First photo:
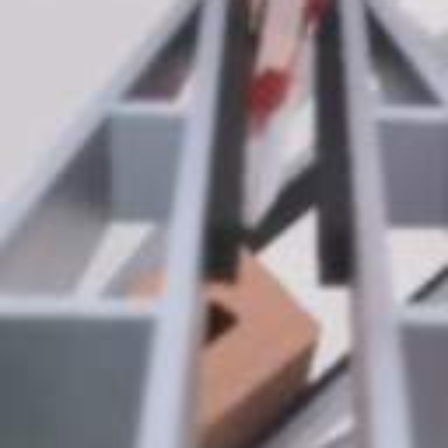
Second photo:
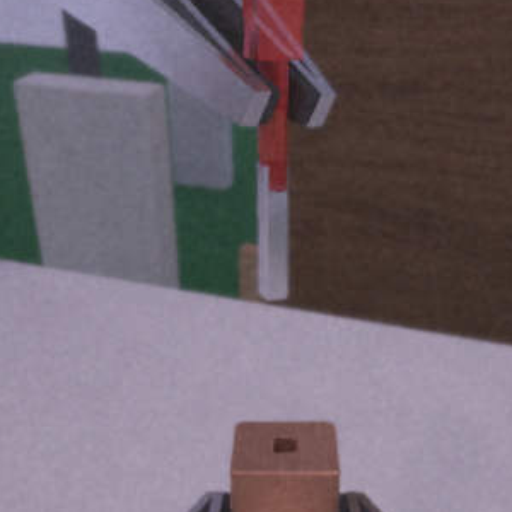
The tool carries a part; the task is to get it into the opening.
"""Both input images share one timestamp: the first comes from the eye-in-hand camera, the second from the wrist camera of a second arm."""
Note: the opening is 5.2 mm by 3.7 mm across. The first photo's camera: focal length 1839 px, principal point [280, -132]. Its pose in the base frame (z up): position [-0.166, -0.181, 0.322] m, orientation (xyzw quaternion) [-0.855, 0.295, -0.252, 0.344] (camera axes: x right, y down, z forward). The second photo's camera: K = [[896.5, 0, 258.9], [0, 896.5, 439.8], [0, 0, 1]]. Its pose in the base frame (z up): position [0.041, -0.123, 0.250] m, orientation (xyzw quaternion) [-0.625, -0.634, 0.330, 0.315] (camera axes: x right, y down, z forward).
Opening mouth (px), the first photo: [210, 322]
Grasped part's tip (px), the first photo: [250, 203]
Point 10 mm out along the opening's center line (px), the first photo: [218, 271]
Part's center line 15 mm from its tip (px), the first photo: [268, 108]
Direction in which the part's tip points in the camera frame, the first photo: [-0.11, 0.67, 0.73]
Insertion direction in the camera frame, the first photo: [-0.11, 0.67, 0.73]
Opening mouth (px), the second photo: [285, 445]
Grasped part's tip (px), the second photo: [273, 295]
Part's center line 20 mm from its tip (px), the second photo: [272, 147]
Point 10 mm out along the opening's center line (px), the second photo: [285, 384]
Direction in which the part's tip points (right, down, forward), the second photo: [0.01, 0.90, 0.44]
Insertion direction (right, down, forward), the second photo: [0.01, 0.90, 0.44]
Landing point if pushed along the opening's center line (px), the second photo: [273, 447]
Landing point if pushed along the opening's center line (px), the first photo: [226, 330]
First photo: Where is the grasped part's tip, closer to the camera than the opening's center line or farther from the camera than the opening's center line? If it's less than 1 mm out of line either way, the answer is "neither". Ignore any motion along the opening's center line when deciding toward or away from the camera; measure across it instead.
neither
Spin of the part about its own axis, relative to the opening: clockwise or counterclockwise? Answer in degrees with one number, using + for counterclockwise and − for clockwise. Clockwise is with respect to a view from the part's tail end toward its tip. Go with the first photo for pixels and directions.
16
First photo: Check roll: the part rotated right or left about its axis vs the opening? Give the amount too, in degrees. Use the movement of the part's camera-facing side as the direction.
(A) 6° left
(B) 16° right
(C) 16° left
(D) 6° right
B
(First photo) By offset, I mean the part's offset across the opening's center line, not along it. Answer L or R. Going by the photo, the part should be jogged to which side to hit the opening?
L
